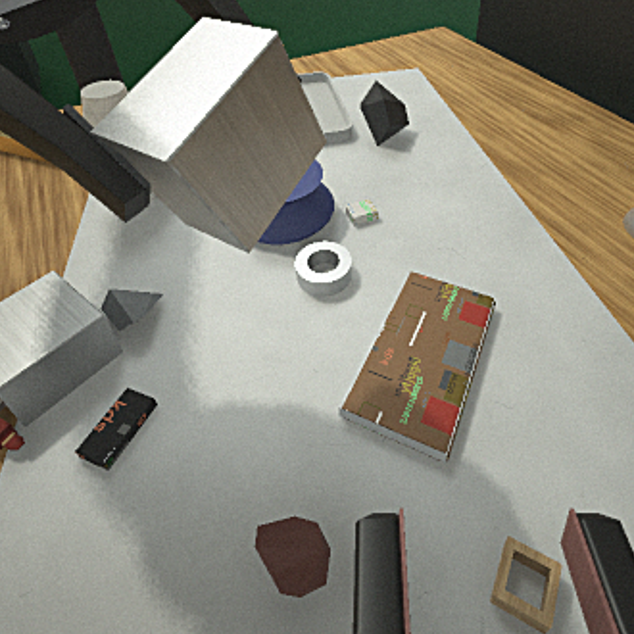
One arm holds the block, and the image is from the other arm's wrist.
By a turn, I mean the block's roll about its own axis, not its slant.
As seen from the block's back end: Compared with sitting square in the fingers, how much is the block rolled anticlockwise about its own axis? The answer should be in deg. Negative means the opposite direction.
-15
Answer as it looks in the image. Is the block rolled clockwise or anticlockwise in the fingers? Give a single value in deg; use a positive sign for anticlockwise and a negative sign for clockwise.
15
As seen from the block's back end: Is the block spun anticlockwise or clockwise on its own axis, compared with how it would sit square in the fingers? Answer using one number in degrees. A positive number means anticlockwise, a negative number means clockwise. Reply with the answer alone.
-15
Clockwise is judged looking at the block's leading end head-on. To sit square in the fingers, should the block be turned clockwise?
Yes
